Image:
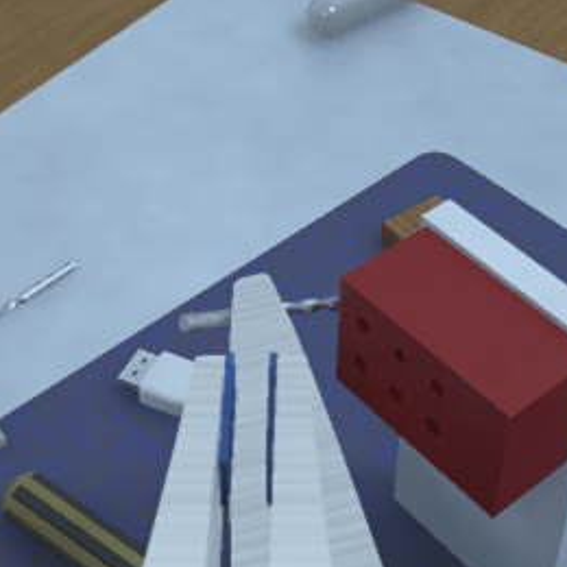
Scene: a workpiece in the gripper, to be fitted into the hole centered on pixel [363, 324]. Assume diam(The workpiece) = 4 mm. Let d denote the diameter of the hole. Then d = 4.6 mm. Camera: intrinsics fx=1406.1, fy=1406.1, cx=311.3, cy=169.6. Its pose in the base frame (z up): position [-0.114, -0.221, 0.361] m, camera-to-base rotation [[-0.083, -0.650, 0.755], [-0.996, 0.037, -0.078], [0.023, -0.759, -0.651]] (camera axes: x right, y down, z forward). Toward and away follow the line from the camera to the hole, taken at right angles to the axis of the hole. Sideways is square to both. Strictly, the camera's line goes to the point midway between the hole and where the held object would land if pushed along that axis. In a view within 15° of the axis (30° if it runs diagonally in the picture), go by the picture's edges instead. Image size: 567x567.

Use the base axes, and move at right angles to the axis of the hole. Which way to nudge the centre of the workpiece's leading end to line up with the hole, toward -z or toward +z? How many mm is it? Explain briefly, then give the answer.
Move toward the bottom of the picture ≈ 7.9 mm, along [-0.67, -0.48, -0.56]
Move further from the camera ≈ -4.7 mm, along [0.46, 0.33, -0.83]
z: 7.9 × -0.56 + -4.7 × -0.83 = -0.5 mm
So: 0.5 mm -z
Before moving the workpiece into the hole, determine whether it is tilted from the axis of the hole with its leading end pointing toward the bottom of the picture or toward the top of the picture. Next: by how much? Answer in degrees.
15 degrees down
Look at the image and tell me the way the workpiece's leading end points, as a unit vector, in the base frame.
[0.53, -0.70, -0.48]
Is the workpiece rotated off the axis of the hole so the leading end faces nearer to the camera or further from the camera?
further
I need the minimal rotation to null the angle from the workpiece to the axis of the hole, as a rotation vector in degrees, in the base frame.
[-23, -17, -2]
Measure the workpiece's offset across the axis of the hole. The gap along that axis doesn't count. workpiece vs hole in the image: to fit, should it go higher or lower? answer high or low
low
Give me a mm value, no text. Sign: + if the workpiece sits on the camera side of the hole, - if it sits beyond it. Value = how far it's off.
-4.7
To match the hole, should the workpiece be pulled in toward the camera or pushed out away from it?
Pulled in
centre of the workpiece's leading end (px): [335, 304]
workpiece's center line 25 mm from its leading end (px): [269, 312]
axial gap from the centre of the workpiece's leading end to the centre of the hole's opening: 1.0 mm
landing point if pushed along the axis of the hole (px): [338, 302]
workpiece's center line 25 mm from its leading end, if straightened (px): [257, 351]
